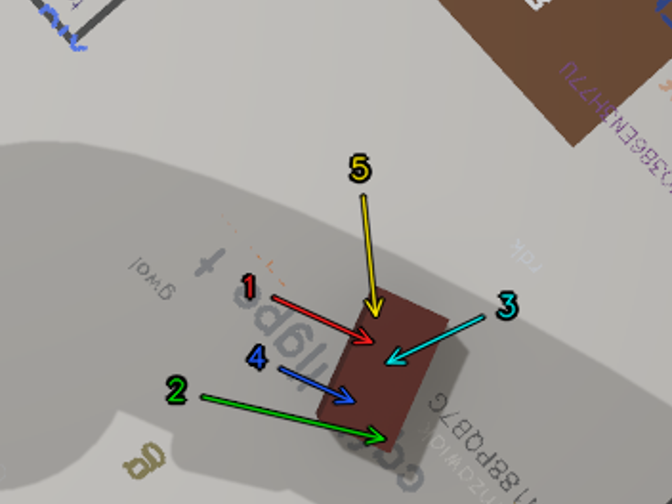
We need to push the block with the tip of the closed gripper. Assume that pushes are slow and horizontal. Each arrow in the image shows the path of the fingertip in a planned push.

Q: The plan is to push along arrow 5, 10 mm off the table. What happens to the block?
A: It slides along with almost no turn.
